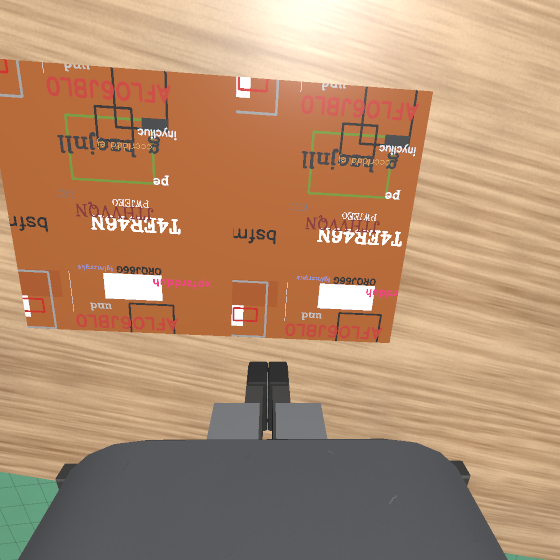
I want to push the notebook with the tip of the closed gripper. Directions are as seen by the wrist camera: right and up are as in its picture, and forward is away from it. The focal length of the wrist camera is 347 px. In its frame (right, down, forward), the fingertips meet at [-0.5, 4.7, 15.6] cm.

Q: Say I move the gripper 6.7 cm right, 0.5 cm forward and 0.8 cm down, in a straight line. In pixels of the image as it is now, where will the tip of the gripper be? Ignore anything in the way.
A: [414, 399]

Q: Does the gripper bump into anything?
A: No.

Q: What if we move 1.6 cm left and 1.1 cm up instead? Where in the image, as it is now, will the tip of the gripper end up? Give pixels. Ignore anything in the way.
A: [231, 361]

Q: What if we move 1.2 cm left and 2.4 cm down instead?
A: [242, 437]

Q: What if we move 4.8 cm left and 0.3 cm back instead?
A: [158, 387]
